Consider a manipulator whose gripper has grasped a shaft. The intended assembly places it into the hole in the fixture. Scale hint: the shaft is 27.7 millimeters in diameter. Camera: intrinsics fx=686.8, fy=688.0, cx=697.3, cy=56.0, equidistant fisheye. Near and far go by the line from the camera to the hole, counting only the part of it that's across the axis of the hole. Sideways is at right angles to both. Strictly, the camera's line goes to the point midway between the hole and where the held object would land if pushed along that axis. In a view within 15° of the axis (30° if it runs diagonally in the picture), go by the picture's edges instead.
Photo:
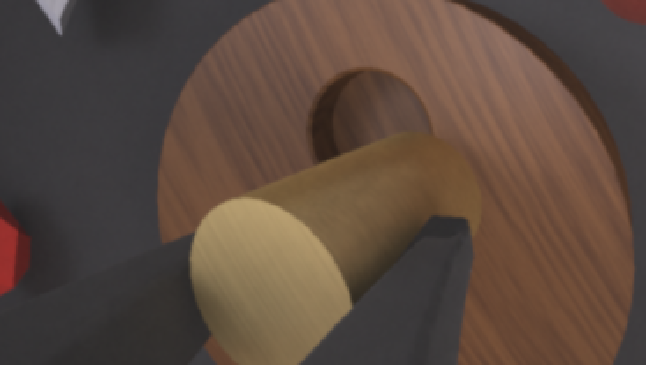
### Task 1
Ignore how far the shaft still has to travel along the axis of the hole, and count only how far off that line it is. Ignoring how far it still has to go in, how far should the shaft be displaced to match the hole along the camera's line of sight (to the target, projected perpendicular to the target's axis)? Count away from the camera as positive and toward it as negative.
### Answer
+4 mm

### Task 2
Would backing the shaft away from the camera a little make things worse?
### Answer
No

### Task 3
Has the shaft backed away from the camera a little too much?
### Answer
No

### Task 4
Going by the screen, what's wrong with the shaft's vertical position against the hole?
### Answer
It's low

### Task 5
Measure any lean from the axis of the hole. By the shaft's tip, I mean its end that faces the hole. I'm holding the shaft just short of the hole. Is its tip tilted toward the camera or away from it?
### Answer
Toward the camera.

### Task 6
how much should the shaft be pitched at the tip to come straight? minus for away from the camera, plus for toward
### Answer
-5°
